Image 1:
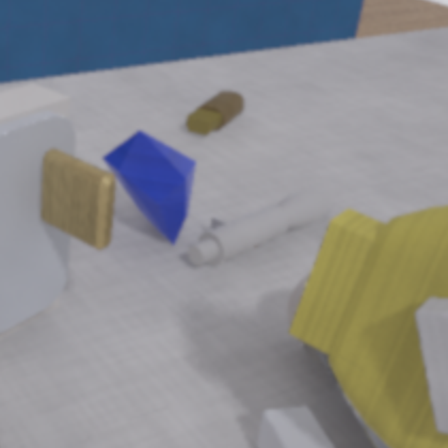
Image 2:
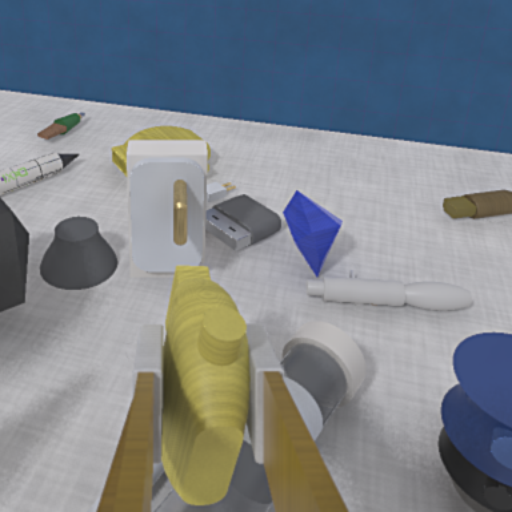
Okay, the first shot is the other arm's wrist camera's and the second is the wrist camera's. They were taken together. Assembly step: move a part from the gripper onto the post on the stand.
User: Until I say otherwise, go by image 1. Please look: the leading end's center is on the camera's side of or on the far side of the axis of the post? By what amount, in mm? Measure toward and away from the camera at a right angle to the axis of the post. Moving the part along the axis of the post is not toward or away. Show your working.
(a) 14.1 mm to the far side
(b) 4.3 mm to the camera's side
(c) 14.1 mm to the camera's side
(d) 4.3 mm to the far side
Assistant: Image 1: leading end at (317, 270), post at (109, 214)
Image 2: leading end at (186, 295), post at (180, 226)
Let g be the gap along the axis, d the offset away from image 1's camera, and s the offset downward in image 1
s ≈ -8.8 mm
In image 1 it looks 46.0 mm out along the axis: 0.83 g + 0.56 d + 0.01 s = 46.0
In image 2 it looks 1.5 mm across the axis (right is positive): 0.82 d - 0.57 s = 1.5
Solving: g = 58.4 mm, d = -4.3 mm
Final answer: b
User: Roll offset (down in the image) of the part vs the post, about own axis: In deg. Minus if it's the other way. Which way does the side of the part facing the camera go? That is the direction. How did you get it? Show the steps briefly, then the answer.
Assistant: Across its leading end, its midline runs from (297, 325) to (339, 212)
Matched to the post, that would run from (300, 322) to (336, 215)
So it's rolled about 8° up in the image
Final answer: -8
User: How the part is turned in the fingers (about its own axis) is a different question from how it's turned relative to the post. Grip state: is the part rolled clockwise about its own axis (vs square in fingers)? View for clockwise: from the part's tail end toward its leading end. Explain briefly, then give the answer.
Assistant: Across its leading end, its midline runs from (297, 325) to (339, 212)
Square in the fingers, that would run from (300, 321) to (336, 215)
So it's rolled about 8° clockwise
Final answer: Yes
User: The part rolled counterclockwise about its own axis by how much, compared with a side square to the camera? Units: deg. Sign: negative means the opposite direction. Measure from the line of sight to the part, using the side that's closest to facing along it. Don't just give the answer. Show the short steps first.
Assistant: Across its leading end, its midline runs from (297, 325) to (339, 212)
Square to the camera, that would run from (288, 329) to (347, 211)
So it's rolled about 24° counterclockwise
Final answer: 24
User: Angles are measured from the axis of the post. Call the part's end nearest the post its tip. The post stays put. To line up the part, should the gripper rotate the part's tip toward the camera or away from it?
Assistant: Rotate the tip 7° away from the camera.
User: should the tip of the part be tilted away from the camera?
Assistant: yes
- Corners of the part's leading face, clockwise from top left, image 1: (330, 219), (349, 206), (306, 317), (286, 334)
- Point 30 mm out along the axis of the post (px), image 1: (202, 259)
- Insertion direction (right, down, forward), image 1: [-0.71, -0.35, 0.61]
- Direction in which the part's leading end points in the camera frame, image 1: [-0.77, -0.39, 0.51]
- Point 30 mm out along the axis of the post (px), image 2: (181, 268)
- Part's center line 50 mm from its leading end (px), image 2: (205, 423)
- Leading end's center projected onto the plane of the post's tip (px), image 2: (183, 208)
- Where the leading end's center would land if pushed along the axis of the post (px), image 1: (115, 180)
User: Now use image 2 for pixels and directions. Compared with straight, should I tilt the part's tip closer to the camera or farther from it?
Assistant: Farther from the camera.
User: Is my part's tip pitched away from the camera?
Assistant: No.
